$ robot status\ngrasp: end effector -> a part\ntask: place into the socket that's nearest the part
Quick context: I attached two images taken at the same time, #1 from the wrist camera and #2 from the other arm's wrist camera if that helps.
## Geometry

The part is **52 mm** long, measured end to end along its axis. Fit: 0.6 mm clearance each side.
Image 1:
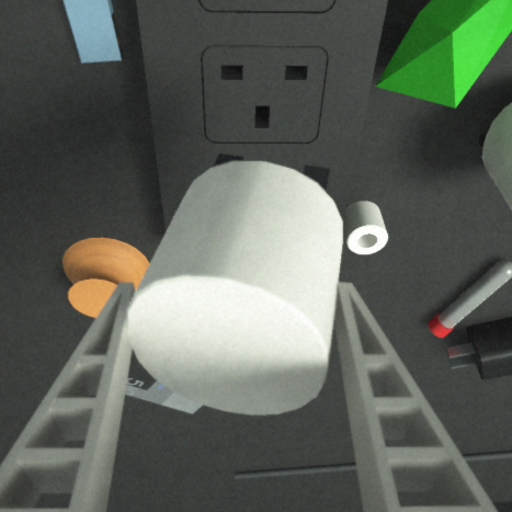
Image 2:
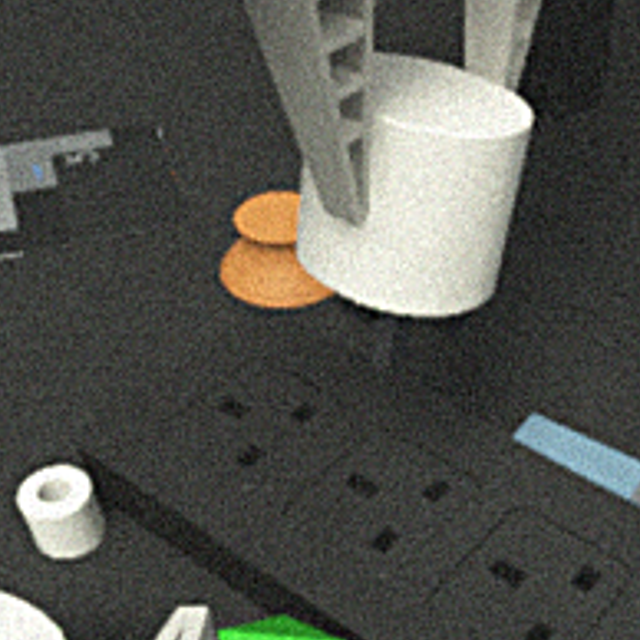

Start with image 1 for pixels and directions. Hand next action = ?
Tilt the part's rear end 13 deg right and 3 deg to the far side, pivoting on its leading end. Shift the part 2.4 mm to the far side. Then guide it straight in.
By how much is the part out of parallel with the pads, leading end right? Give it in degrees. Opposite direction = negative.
13
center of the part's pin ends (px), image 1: [271, 195]
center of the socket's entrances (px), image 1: [263, 98]
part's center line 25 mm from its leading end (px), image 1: [252, 260]
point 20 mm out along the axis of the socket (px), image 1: [265, 127]
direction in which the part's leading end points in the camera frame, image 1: [0.22, -0.66, 0.72]
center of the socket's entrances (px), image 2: [383, 498]
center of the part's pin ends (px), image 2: [386, 330]
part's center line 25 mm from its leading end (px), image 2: [402, 224]
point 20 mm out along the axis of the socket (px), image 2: [381, 446]
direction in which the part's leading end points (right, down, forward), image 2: [-0.19, 0.75, 0.63]
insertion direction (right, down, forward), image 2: [-0.04, 0.64, 0.77]
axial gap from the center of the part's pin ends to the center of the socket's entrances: 58.5 mm
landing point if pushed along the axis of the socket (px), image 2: [390, 502]
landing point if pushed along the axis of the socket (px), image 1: [263, 92]
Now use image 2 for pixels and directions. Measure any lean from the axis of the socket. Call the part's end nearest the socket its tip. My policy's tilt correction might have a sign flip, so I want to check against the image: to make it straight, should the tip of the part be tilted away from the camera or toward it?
The tip should be tilted away from the camera.
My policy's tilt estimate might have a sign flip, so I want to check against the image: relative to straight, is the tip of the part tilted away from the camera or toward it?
The tip is tilted toward the camera.
